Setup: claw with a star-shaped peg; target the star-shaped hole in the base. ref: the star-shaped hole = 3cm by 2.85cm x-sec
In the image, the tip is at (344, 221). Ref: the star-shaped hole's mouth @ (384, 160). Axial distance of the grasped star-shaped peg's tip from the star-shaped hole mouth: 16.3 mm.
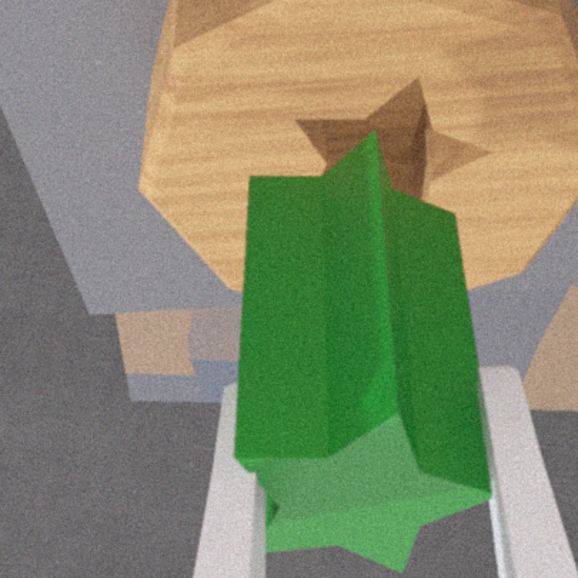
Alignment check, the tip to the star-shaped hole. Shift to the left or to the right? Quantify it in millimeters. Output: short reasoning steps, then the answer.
Tip at (344, 221), star-shaped hole at (384, 160)
Gap along the axis ≈ 16.3 mm
Pushed straight in, it lands at (342, 137)
Its miss has a component of 41.3 px to the left
Scale that way ≈ 6.83 px/mm
Offset = 41.3 / 6.83 = 6.0 mm
Final answer: right, 6.0 mm
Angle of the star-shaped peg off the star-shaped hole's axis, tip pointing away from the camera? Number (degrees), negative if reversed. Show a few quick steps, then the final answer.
If it were straight, the star-shaped peg would be seen about 48° from end-on
It's seen about 38° from end-on
Its tail end leans 48 - 38 = 10° nearer to the camera, so its tip points further from the camera
Final answer: 10
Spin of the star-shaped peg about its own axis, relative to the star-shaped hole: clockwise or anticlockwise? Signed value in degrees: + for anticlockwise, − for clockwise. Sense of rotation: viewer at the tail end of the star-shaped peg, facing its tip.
0
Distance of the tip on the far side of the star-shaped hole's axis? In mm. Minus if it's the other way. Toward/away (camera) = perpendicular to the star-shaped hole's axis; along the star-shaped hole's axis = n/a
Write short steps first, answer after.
Tip at (344, 221), star-shaped hole at (384, 160)
Gap along the axis ≈ 16.3 mm
Pushed straight in, it lands at (342, 137)
Its miss has a component of 25.4 px nearer to the camera
Scale that way ≈ 5.06 px/mm
Offset = 25.4 / 5.06 = 5.0 mm
Final answer: -5.0
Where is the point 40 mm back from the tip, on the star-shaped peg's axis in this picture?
(354, 447)
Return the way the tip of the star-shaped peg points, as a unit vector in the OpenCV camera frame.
[0.02, -0.76, 0.65]
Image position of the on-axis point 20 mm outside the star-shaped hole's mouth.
(390, 263)
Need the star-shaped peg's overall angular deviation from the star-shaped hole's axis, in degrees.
9°
